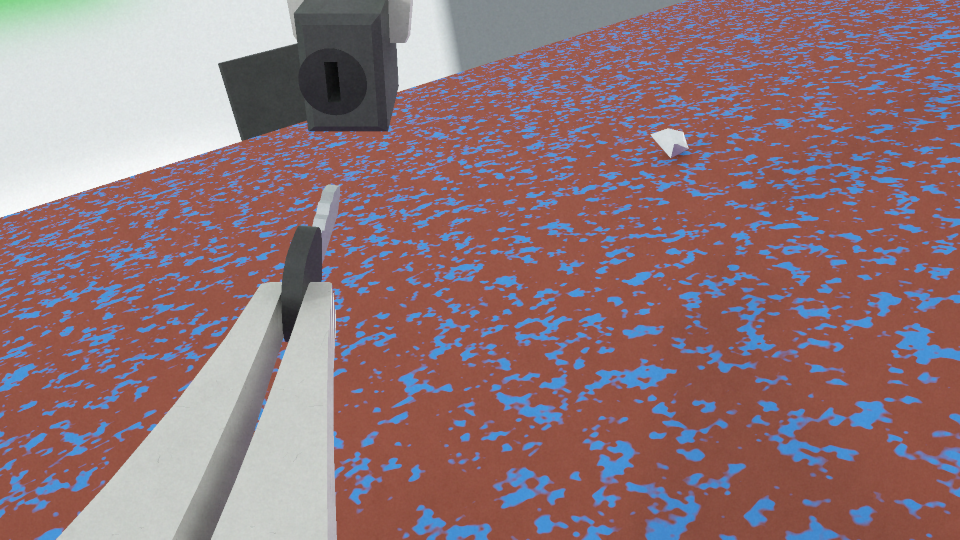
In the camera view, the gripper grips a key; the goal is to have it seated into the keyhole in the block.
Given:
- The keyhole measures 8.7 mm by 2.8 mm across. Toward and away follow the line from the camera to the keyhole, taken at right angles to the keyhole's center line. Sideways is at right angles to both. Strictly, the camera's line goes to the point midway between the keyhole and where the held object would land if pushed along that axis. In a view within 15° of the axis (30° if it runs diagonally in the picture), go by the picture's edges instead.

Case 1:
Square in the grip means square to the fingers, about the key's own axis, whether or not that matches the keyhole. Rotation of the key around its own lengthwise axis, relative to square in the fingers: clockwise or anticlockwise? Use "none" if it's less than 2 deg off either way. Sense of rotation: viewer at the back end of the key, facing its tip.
clockwise
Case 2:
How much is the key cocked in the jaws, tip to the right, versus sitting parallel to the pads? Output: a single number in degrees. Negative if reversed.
+1
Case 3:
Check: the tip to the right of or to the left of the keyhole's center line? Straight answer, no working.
right
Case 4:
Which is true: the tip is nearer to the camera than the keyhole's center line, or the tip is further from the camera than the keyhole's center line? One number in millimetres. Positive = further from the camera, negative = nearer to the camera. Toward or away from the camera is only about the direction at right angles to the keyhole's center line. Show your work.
Tip at [334, 190], keyhole at [332, 82]
Gap along the axis ≈ 6.5 mm
Pushed straight in, it lands at [338, 177]
Its miss has a component of 85.0 px further from the camera
Scale that way ≈ 4.22 px/mm
Offset = 85.0 / 4.22 = 20.1 mm
Final answer: +20.1
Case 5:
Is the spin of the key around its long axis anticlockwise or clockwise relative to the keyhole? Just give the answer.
clockwise
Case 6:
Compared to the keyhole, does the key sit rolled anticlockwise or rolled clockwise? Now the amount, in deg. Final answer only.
6 deg clockwise
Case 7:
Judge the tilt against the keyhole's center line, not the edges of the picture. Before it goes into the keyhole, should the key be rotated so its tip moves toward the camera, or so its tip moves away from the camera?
It should be rotated so its tip moves away from the camera.
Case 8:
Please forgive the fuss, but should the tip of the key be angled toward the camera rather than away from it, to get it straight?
No
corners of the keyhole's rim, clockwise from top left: [324, 62], [337, 62], [341, 102], [328, 102]
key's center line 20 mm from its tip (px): [317, 241]
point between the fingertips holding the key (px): [300, 295]
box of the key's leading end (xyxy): [328, 184, 340, 195]
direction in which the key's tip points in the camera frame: [0.01, -0.59, 0.81]
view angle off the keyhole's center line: 21 deg
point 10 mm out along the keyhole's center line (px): [325, 98]
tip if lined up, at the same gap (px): [327, 92]
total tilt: 4 deg
